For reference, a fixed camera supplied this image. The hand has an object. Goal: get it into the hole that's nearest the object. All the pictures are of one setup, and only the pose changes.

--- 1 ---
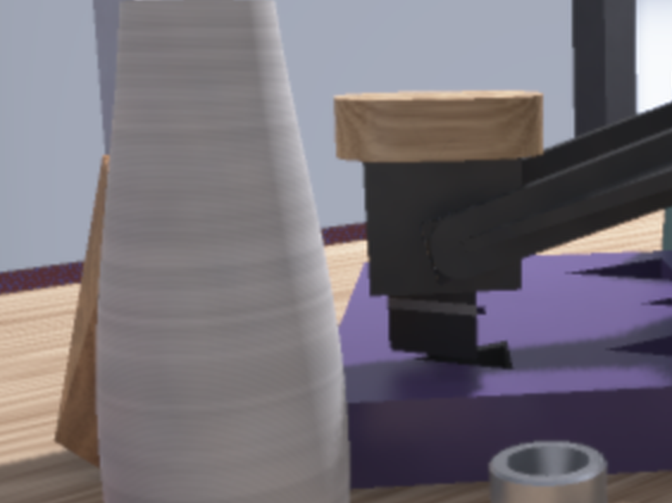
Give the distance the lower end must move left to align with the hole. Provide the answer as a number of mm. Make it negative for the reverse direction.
-8.1

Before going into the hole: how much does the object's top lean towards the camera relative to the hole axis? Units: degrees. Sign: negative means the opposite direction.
1

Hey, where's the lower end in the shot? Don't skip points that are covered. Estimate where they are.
[446, 348]

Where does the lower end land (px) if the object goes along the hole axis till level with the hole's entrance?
[446, 357]

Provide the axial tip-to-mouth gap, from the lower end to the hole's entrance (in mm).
2.6

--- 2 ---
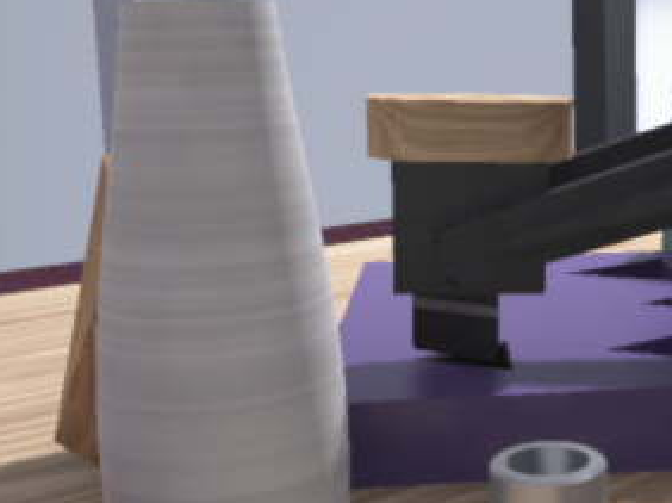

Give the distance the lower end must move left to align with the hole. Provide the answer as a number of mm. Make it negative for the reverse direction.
-2.1

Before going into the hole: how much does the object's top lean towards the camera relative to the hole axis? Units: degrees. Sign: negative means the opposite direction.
0

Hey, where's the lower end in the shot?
[469, 349]

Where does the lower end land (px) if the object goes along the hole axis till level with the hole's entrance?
[469, 355]

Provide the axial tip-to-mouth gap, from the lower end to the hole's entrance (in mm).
1.8

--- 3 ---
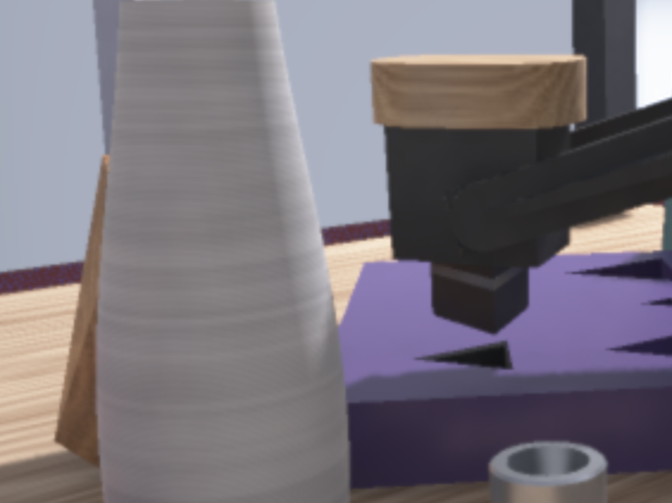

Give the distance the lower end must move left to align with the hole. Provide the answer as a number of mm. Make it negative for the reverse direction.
2.5

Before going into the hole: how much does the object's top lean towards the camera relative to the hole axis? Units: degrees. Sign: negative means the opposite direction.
3

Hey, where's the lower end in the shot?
[485, 319]

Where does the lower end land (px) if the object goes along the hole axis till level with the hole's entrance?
[487, 363]

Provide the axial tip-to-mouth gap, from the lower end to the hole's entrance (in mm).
11.7

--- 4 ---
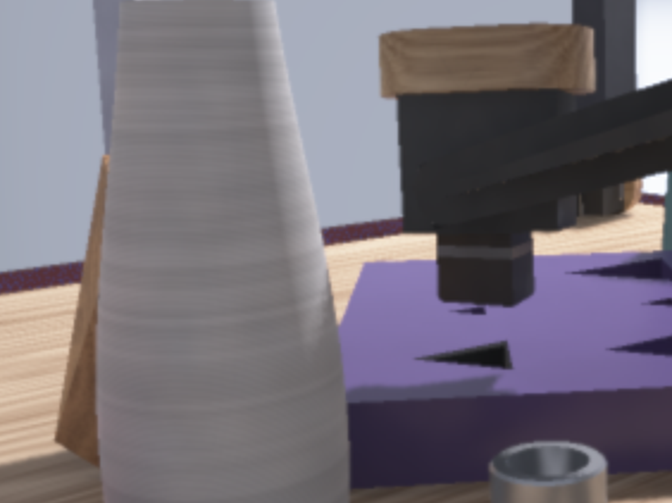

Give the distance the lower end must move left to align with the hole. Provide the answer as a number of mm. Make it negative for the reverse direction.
5.2

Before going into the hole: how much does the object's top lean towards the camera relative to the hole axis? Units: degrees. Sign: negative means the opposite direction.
-6

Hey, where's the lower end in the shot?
[495, 301]

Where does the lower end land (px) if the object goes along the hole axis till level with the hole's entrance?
[497, 370]

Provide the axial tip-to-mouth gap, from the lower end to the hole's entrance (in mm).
18.0
